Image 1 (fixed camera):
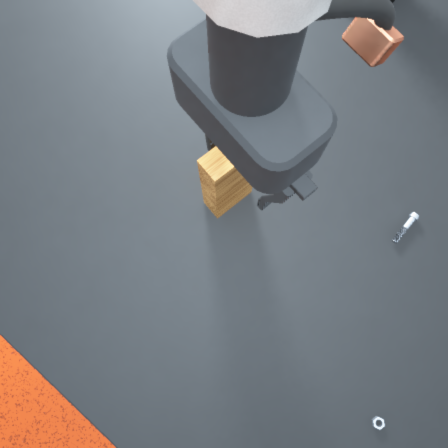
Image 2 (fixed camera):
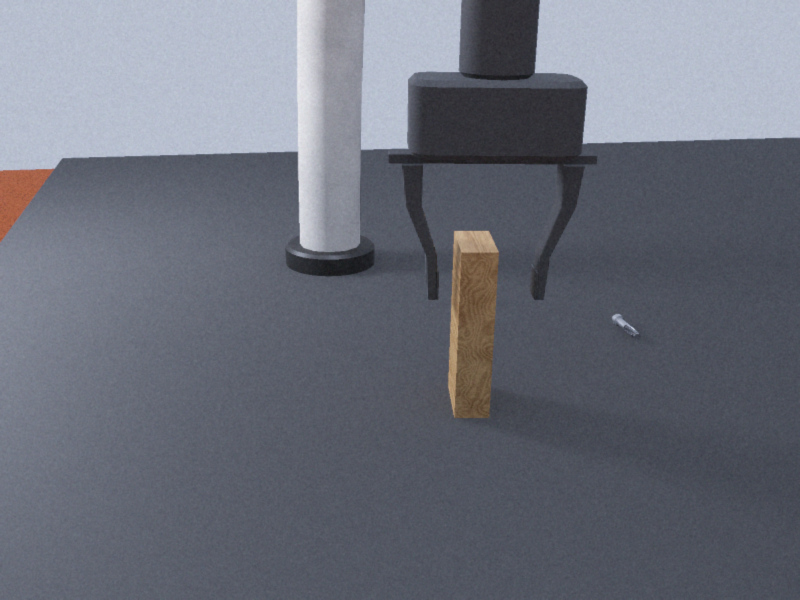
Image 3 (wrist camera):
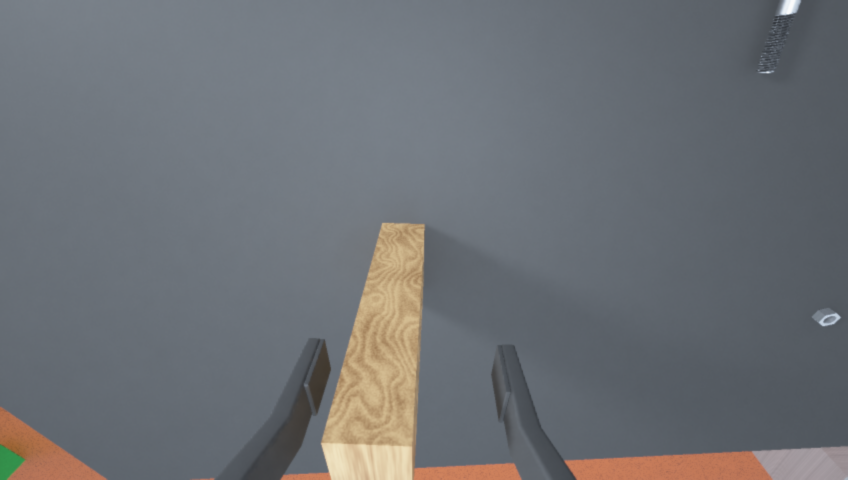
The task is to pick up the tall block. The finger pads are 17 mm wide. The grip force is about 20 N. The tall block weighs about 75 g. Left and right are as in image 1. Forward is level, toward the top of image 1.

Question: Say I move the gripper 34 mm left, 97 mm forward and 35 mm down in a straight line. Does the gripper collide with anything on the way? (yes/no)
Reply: yes
